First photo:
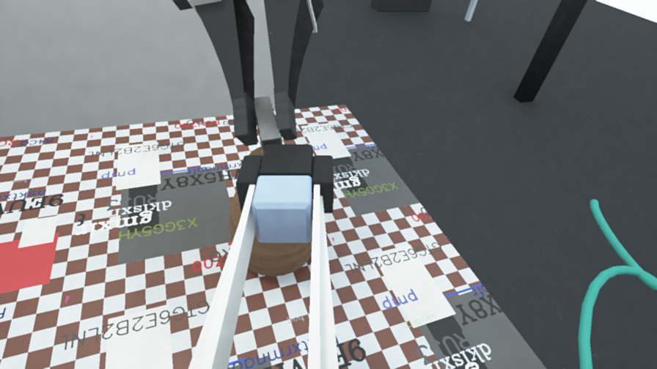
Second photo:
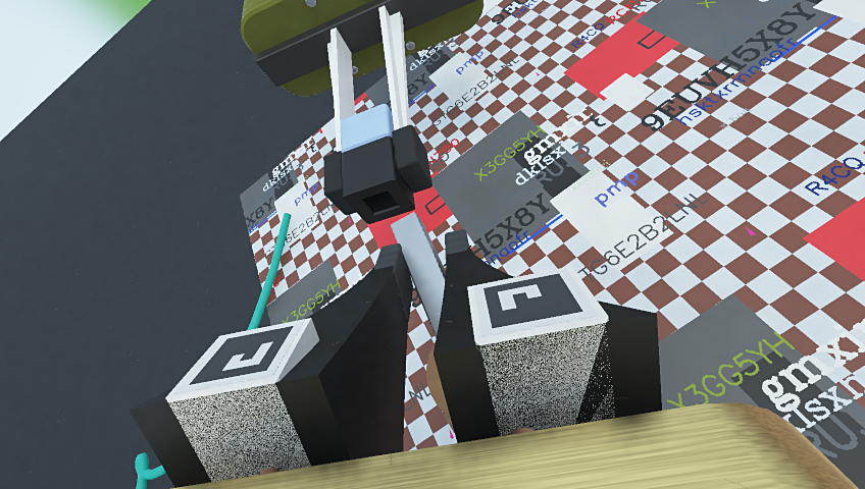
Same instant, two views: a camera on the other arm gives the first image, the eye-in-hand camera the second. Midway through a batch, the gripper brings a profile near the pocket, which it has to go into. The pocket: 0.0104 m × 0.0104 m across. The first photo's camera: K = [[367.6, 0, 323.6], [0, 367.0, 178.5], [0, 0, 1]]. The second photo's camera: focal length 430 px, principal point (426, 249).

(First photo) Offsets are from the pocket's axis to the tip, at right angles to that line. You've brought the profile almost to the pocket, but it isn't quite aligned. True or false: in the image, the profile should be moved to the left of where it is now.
False
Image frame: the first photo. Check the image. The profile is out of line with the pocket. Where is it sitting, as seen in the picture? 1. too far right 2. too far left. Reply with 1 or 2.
2
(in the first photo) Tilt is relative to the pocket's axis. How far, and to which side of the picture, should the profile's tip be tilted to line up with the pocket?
13.8° to the left
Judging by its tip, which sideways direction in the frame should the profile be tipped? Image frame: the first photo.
Left
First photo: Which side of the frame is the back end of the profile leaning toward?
Left
